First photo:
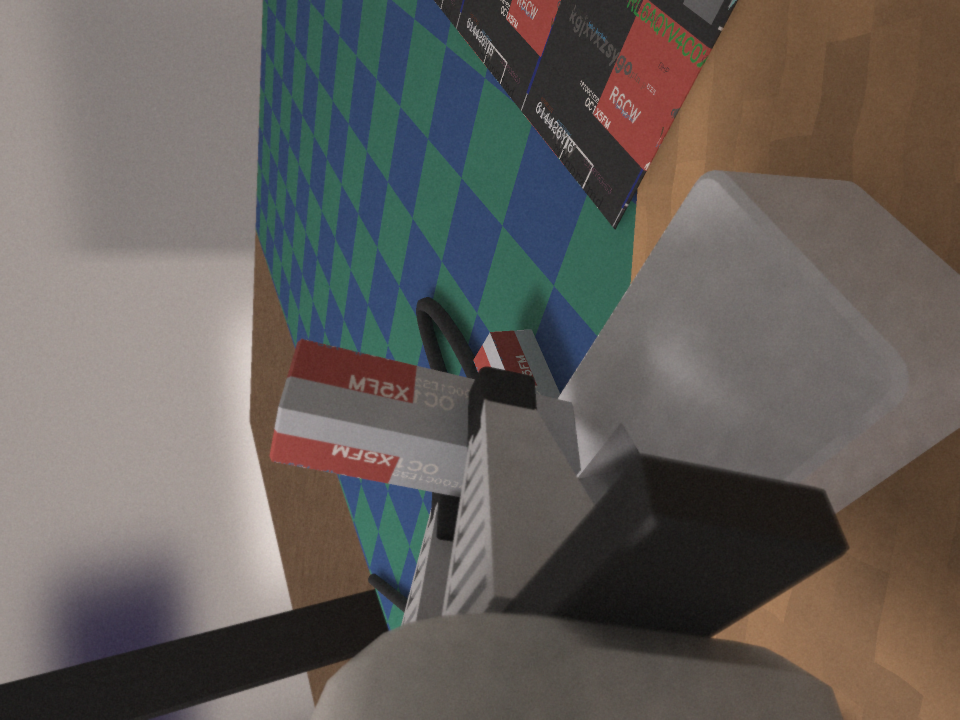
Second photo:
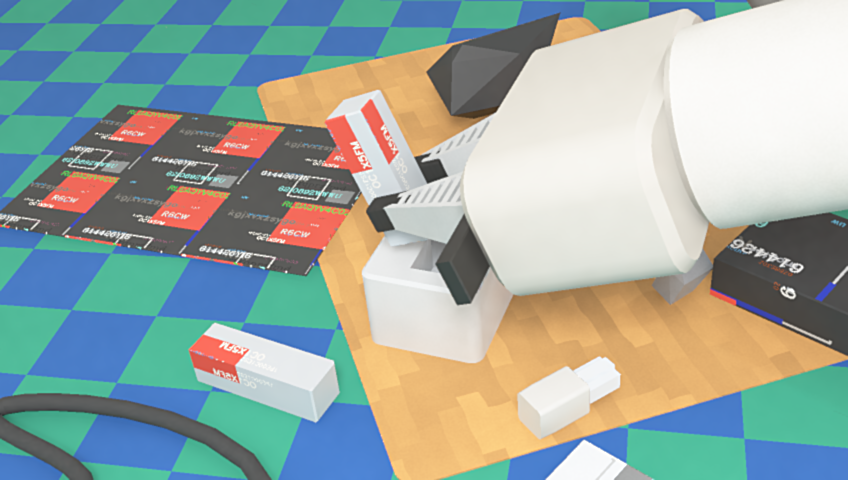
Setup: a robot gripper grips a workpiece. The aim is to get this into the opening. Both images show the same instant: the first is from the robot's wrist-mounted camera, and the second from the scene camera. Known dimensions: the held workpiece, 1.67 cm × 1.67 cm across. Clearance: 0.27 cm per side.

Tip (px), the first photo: (560, 458)
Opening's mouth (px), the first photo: (622, 497)
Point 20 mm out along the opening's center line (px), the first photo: (540, 516)
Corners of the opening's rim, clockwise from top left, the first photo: (621, 422), (679, 519), (623, 570), (576, 478)
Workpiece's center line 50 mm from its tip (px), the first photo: (319, 406)
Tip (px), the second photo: (417, 231)
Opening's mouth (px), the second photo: (446, 255)
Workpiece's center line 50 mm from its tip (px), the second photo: (359, 120)
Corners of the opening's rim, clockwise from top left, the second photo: (430, 234), (482, 243), (464, 277), (409, 268)
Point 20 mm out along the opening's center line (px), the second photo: (443, 213)
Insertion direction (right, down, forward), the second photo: [0.08, 0.79, 0.60]
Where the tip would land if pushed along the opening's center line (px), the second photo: (419, 251)
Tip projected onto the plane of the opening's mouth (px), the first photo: (597, 451)
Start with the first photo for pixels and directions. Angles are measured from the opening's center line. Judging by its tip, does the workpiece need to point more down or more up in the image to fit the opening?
up
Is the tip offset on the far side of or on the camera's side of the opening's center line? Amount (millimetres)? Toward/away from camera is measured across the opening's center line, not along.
Far side, 4.8 mm
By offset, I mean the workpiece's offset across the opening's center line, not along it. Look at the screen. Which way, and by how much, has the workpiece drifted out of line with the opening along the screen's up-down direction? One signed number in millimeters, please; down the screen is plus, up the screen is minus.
-10.1 mm
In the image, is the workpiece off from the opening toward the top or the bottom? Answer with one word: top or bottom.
top
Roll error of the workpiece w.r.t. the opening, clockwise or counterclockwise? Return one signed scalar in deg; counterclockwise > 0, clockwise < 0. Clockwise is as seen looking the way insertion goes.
0
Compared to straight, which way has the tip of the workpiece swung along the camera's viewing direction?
Toward the camera
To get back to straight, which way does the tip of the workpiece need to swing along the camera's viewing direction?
Away from the camera
